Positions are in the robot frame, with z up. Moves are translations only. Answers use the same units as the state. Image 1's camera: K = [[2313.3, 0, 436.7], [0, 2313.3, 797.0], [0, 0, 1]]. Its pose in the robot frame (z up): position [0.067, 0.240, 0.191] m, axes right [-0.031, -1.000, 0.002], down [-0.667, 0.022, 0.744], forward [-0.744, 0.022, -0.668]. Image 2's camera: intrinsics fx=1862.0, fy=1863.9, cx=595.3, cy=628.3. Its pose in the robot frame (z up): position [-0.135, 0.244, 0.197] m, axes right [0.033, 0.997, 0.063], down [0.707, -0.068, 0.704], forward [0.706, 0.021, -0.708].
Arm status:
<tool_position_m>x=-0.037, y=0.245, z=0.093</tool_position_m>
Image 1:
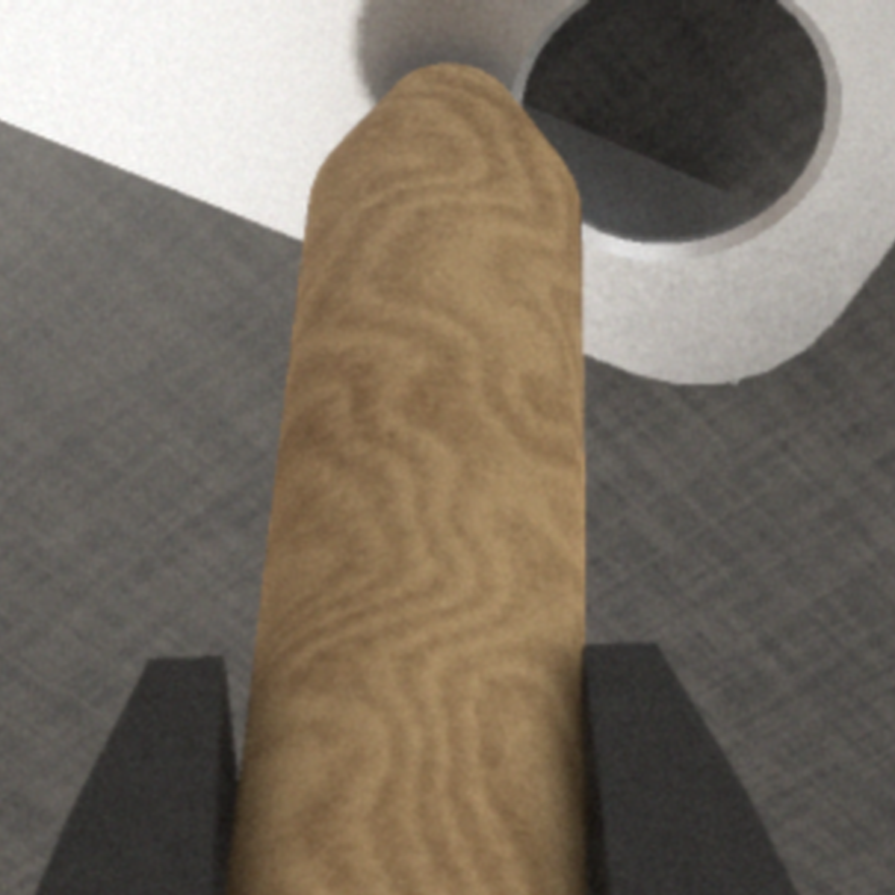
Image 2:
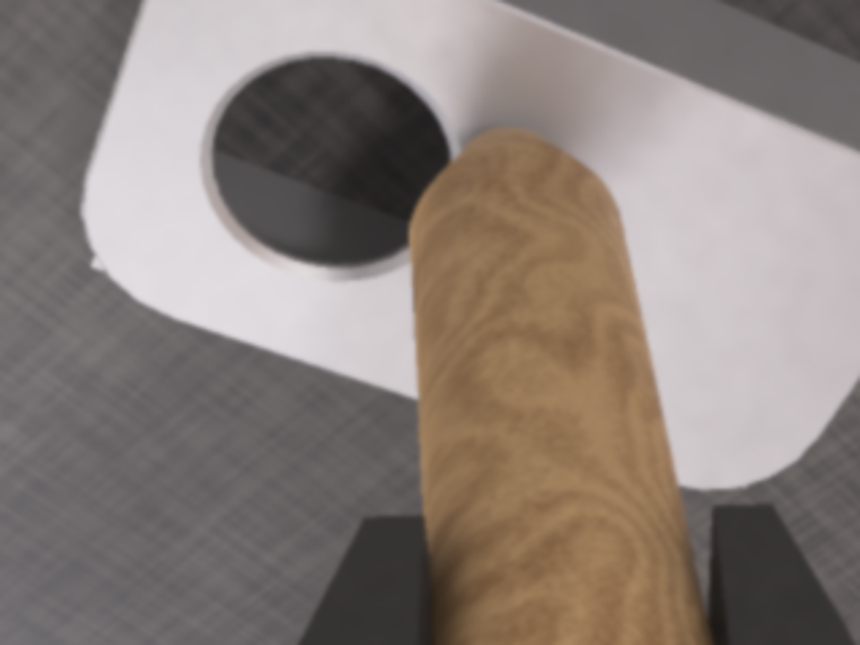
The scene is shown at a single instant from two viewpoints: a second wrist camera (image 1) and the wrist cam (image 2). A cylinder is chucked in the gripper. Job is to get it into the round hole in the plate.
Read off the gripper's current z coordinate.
0.093 m
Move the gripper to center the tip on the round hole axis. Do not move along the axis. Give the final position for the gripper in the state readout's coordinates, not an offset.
x=-0.038, y=0.227, z=0.093
